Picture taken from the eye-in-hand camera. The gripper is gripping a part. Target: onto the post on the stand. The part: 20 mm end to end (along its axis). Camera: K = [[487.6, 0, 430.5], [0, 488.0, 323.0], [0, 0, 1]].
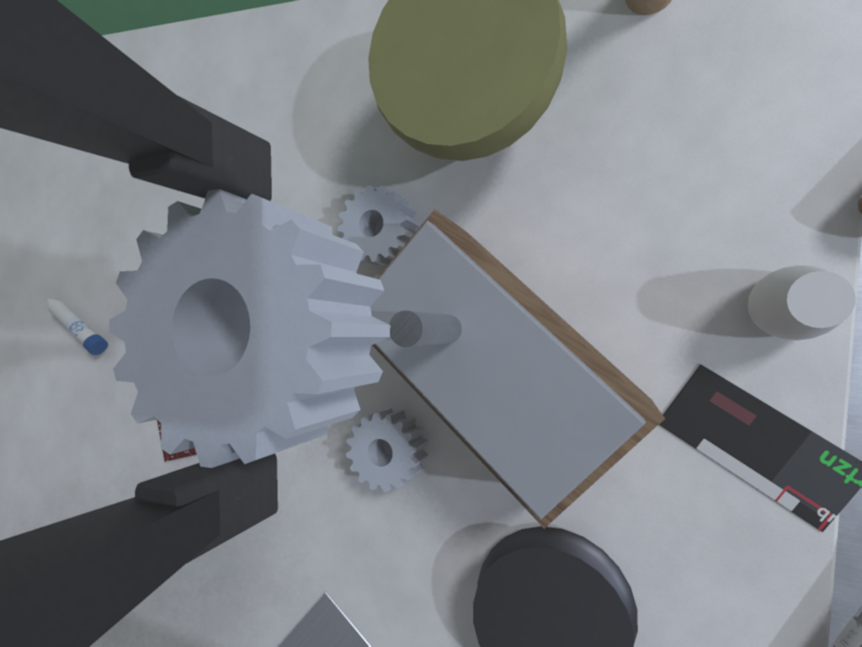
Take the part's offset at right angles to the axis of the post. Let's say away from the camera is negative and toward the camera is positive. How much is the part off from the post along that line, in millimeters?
+5.2 mm
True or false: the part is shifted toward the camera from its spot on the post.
True
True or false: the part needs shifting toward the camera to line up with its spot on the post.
False
